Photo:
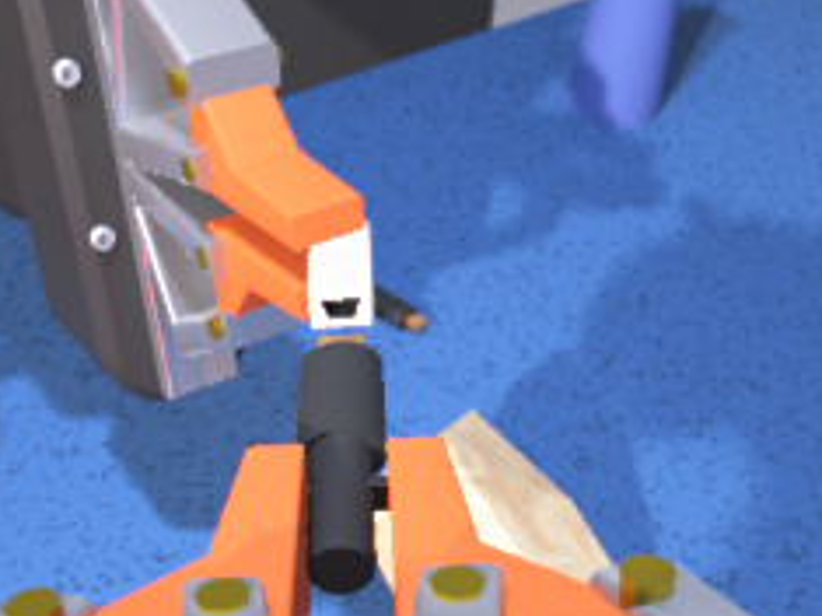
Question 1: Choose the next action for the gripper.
Shift the held object 10.4 mm to the far side. Then slide it straight in.
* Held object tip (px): (341,344)
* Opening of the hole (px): (341,308)
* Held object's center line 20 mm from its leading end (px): (341,436)
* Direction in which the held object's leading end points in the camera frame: [-0.03, -0.61, 0.79]
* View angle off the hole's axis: 29°
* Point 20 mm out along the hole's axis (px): (340,379)
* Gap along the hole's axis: 28.1 mm
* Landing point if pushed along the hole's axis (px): (342,245)
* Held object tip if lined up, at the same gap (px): (340,412)
